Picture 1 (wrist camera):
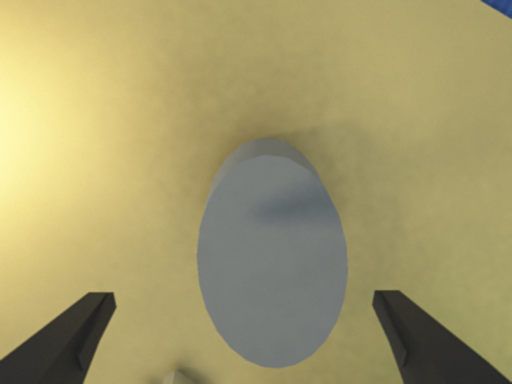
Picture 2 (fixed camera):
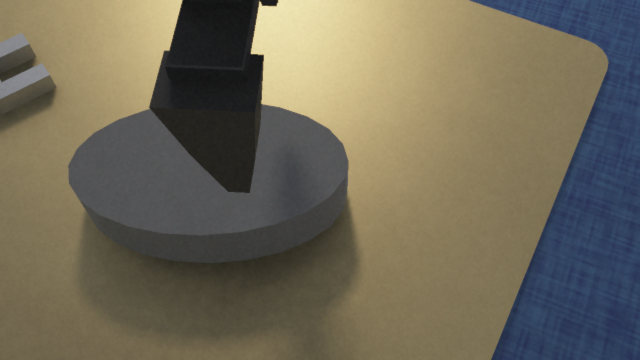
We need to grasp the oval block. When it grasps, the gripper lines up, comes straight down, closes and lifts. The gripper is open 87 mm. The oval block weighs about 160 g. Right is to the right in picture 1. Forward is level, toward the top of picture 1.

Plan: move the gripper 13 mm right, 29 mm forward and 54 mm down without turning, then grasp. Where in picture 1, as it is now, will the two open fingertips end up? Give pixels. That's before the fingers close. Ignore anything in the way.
(177, 164) and (370, 163)

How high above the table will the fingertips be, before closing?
12 mm

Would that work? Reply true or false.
false

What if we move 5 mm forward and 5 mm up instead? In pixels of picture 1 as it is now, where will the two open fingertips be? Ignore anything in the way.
(106, 299) and (380, 297)

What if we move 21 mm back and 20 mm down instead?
(141, 304) and (350, 302)
